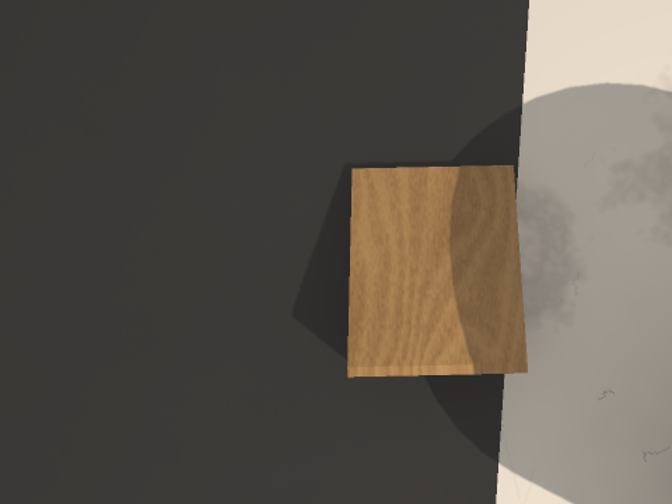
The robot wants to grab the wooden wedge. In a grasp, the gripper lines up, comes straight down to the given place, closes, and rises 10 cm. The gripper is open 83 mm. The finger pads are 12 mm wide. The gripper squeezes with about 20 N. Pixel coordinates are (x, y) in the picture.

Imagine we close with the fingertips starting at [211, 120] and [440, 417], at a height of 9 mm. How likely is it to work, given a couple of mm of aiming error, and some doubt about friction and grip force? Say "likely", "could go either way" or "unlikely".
unlikely
